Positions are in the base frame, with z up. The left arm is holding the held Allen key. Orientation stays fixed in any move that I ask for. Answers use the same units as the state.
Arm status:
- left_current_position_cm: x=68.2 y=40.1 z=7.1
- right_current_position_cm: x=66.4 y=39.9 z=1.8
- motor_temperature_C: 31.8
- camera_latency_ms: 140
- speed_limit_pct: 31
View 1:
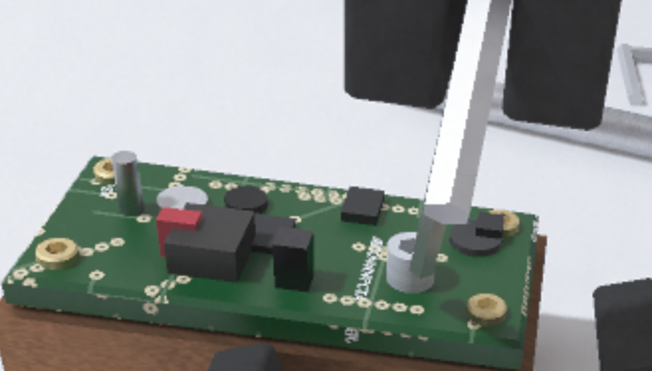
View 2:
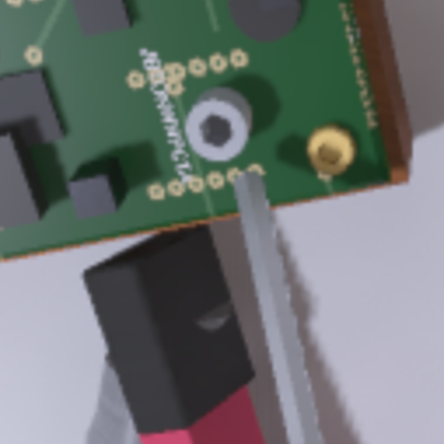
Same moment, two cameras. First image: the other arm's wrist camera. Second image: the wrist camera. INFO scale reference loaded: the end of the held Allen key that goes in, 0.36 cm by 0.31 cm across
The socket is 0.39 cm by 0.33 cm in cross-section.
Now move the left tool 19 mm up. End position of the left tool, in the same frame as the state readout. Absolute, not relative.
x=68.2 y=40.1 z=9.0
